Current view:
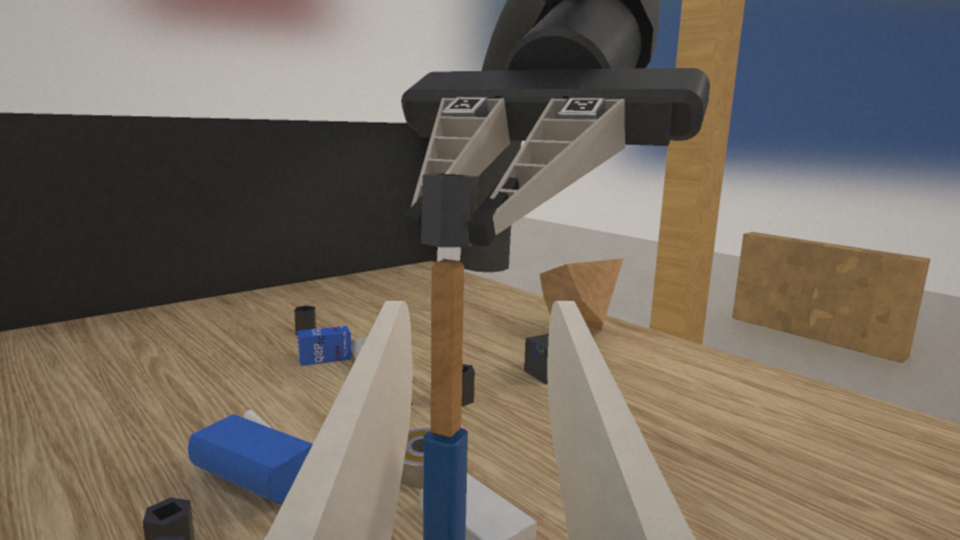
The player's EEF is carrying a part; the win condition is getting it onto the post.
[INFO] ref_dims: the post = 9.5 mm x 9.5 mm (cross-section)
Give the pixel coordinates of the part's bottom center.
[448, 243]

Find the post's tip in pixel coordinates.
[448, 261]

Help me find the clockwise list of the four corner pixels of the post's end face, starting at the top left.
[433, 261], [443, 257], [461, 260], [452, 264]

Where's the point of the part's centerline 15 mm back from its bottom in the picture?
[450, 203]

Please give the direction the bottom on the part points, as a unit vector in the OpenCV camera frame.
[-0.05, 0.98, 0.21]

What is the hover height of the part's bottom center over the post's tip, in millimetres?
6 mm

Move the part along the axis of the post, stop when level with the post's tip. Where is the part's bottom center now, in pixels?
[448, 259]

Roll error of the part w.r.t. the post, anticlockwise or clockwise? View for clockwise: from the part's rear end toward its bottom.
Anticlockwise

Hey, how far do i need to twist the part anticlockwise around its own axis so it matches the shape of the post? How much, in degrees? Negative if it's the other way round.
-11

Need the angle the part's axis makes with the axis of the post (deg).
2 degrees
